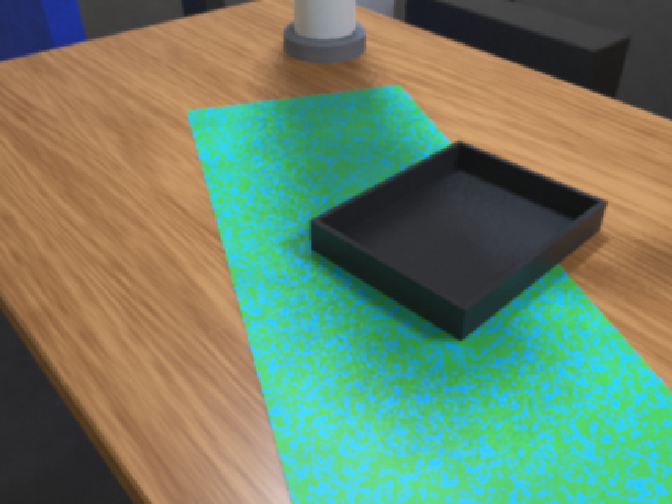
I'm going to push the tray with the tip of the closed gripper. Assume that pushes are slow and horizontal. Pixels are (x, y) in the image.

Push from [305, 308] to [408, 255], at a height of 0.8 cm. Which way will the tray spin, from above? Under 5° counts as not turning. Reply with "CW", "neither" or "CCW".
neither

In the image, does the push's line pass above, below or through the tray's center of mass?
Through it

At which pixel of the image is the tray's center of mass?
[459, 231]

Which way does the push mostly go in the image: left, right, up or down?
right
